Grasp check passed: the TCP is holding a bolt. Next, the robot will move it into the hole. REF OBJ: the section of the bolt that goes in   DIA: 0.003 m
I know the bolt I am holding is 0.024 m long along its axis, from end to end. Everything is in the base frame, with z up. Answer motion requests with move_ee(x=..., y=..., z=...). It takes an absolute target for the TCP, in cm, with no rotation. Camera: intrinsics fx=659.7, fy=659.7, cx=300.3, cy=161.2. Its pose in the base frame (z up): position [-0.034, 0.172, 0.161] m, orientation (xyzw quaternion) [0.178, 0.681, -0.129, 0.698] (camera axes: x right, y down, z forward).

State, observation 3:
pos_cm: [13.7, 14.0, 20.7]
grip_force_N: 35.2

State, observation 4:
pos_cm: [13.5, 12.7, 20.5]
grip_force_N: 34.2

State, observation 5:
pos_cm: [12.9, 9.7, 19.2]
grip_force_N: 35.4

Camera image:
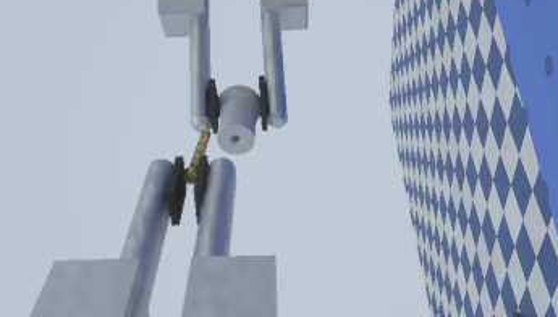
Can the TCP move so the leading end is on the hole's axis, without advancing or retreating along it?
move_ee(x=14.8, y=10.6, z=18.7)

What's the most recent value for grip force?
35.4 N

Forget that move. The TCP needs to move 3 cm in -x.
move_ee(x=9.9, y=9.7, z=19.2)

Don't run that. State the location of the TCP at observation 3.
[13.7, 14.0, 20.7]
